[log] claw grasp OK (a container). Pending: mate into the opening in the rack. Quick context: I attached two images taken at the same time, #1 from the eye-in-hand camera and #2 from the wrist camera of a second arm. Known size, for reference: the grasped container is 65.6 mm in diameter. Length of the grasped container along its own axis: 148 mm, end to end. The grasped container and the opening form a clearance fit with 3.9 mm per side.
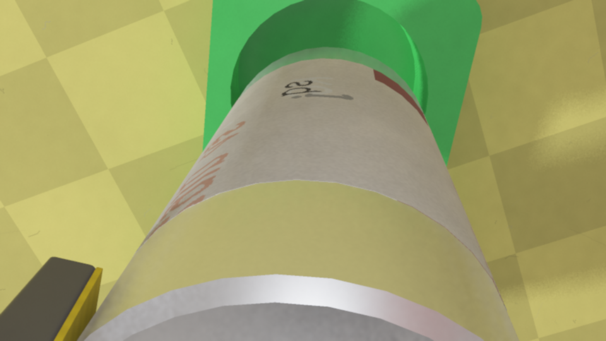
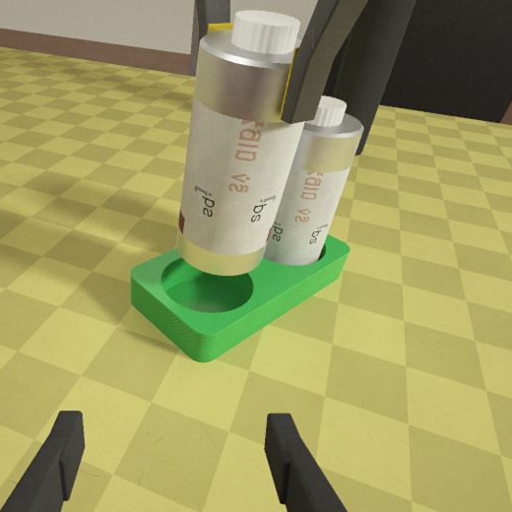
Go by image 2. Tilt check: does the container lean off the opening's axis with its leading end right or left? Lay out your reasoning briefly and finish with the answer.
Leading end at (219, 248)
50 mm back along its center line: (231, 189)
If it were straight, that would be at (228, 186)
The difference has a component of 3.2 px right
At about 1.5 px/mm, that's 3.2 / 1.5 = 2.1 mm
Its tail end leans asin(2.1 / 50) = 2° that way, so its leading end points left
Final answer: left

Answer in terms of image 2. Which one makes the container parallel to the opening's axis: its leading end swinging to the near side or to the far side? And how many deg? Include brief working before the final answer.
Leading end at (219, 248)
50 mm back along its center line: (231, 189)
If it were straight, that would be at (228, 186)
The difference has a component of 2.1 px to the near side
At about 0.66 px/mm, that's 2.1 / 0.66 = 3.2 mm
Its tail end leans asin(3.2 / 50) = 4° that way, so its leading end points to the far side
Final answer: near side, 4°

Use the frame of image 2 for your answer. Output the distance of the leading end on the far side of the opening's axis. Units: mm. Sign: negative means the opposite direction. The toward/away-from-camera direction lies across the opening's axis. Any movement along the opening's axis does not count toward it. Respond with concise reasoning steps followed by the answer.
Image 2: leading end at (219, 248), opening at (207, 281)
Image 1: leading end at (327, 145), opening at (329, 98)
Let g be the gap along the axis, d the offset away from image 2's camera, and s the offset to the right in image 2
s ≈ 5.5 mm
In image 2 it looks 25.7 mm out along the axis: 0.79 g + 0.62 d - 0.01 s = 25.7
In image 1 it looks 15.1 mm out along the axis: 0.29 g + 0.87 d + 0.4 s = 15.1
Solving: g = 28.4 mm, d = 5.4 mm
Final answer: +5.4

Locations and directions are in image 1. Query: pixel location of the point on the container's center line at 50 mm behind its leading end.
(321, 210)

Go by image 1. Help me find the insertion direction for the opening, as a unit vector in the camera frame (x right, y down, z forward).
[0.00, -0.40, 0.92]

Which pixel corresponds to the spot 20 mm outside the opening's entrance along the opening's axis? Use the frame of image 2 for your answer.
(210, 260)

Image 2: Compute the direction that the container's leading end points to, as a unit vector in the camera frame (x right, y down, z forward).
[-0.08, 0.71, 0.70]

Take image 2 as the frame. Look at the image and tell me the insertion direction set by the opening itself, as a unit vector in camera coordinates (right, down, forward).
[-0.05, 0.76, 0.65]

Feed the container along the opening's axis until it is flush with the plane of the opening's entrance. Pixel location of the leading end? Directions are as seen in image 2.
(214, 278)

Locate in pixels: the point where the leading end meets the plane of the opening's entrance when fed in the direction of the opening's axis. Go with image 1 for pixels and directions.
(324, 118)

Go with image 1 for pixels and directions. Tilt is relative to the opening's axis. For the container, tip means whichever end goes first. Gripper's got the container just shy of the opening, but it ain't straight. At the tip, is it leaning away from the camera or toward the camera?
Away

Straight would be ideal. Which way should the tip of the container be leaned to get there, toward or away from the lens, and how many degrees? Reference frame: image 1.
Toward the lens, 2°

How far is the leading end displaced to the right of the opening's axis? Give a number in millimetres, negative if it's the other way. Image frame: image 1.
-2.6
